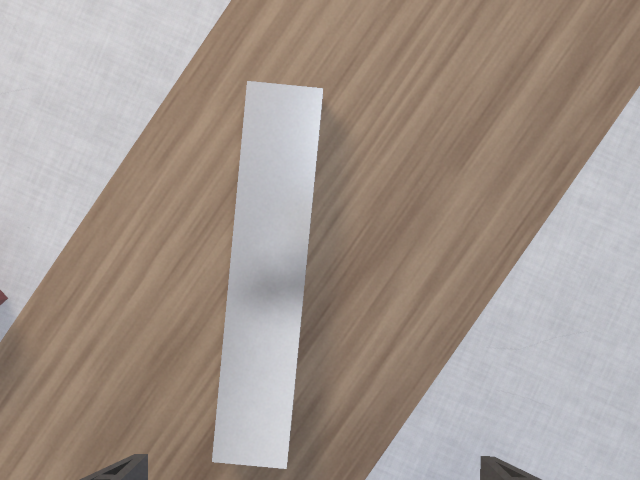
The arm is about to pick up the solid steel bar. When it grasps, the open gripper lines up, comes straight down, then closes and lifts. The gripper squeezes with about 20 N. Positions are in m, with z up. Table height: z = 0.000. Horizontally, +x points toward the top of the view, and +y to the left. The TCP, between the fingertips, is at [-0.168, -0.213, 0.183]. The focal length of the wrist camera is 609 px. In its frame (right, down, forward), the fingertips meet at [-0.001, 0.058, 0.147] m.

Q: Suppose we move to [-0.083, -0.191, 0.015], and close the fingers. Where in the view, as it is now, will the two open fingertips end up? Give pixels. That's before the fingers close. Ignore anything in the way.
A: [193, 174] and [350, 175]

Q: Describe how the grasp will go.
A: It swings in the fingers, since they grip too far from its center of mass.

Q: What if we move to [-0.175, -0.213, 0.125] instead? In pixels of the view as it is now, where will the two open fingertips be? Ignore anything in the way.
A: [196, 423] and [433, 425]
